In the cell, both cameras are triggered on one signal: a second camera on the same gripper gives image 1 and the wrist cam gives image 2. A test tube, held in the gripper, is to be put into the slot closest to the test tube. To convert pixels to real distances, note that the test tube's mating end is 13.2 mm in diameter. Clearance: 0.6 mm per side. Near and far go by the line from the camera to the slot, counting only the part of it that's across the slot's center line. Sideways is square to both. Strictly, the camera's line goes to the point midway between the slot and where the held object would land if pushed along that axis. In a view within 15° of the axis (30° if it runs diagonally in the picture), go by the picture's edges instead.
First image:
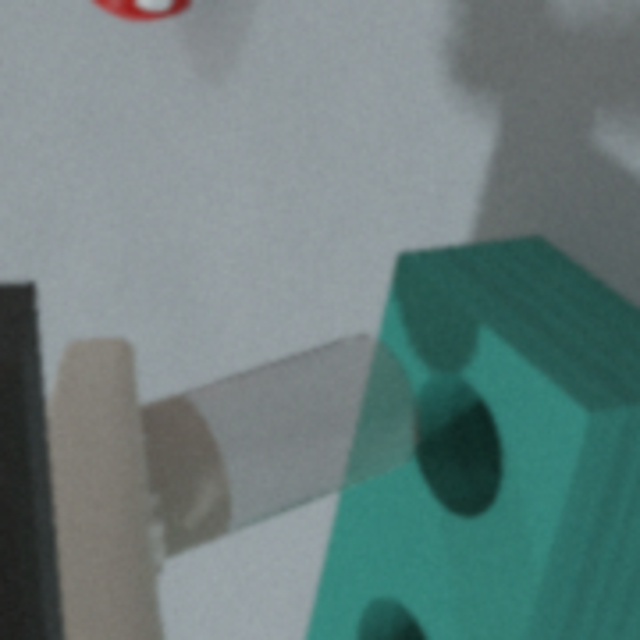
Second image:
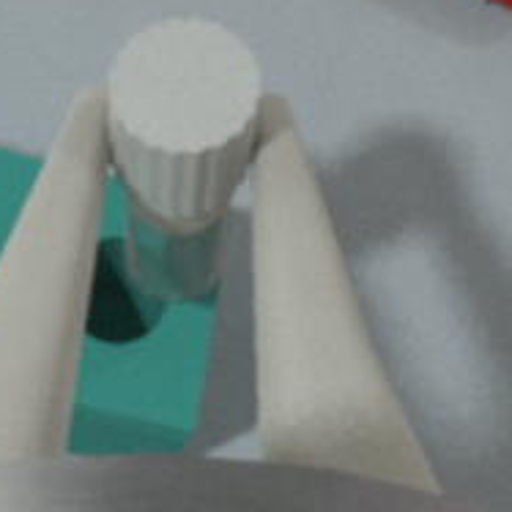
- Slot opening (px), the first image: (455, 445)
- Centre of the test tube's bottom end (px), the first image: (383, 396)
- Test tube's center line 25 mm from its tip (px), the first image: (158, 479)
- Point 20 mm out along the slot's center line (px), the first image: (291, 479)
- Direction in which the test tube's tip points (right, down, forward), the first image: [0.86, -0.17, 0.47]
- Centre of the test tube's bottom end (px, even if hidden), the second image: (174, 256)
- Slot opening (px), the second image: (117, 288)
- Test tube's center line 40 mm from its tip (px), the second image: (183, 99)
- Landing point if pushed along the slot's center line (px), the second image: (161, 282)
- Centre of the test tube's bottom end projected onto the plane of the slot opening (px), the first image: (454, 383)
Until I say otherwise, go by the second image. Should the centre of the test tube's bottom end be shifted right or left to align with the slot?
Left
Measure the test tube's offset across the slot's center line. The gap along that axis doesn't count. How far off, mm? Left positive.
-5.1 mm
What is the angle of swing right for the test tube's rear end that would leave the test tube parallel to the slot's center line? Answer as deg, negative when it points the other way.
10
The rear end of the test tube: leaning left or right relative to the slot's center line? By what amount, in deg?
Left, 10°
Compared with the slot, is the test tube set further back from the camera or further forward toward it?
Further back
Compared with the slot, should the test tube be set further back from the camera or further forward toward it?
Further forward
